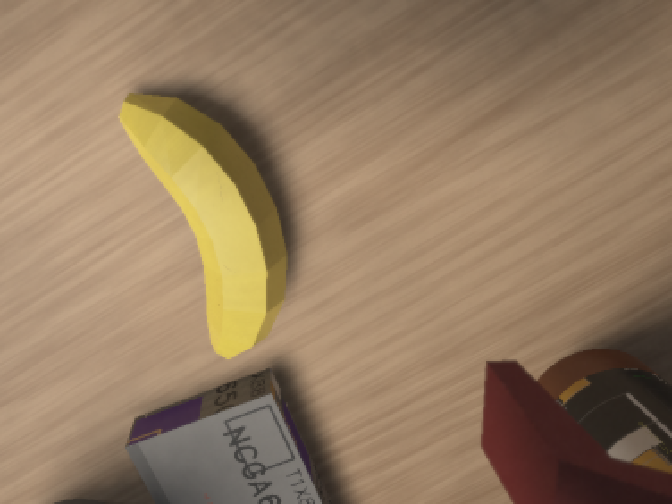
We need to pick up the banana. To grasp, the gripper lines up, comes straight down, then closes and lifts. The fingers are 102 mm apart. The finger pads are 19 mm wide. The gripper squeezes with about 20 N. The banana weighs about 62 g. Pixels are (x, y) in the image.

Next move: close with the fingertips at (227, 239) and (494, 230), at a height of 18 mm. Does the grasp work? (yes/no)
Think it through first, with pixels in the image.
Way in: a finger hits the banana at (225, 237).
Answer: no
